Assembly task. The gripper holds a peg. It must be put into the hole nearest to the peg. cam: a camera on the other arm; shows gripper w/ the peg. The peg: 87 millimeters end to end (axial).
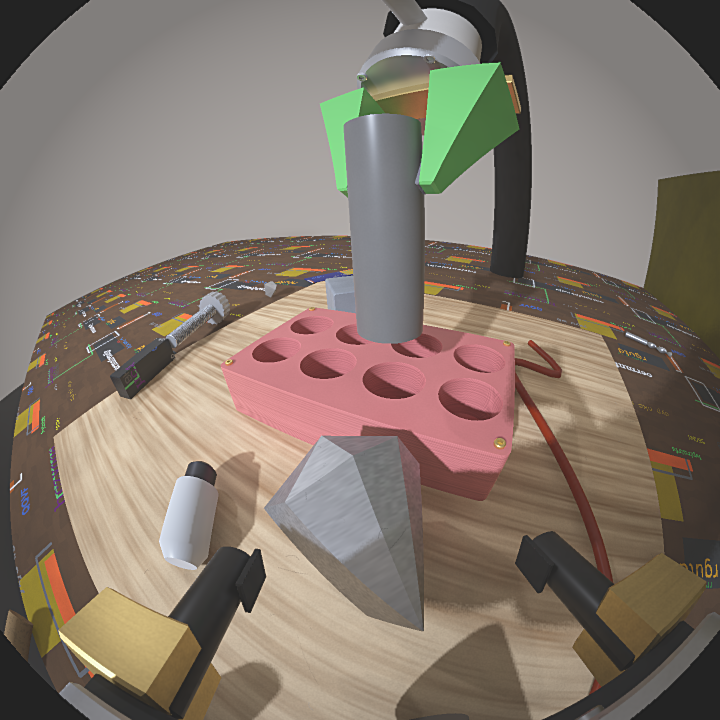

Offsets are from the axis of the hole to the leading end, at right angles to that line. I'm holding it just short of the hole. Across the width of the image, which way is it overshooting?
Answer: To the left.
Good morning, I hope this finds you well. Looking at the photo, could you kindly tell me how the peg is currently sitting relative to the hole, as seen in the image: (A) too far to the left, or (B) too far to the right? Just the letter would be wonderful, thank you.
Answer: A
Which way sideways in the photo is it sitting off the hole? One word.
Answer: left
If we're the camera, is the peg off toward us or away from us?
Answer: toward us
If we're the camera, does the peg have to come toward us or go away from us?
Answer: away from us
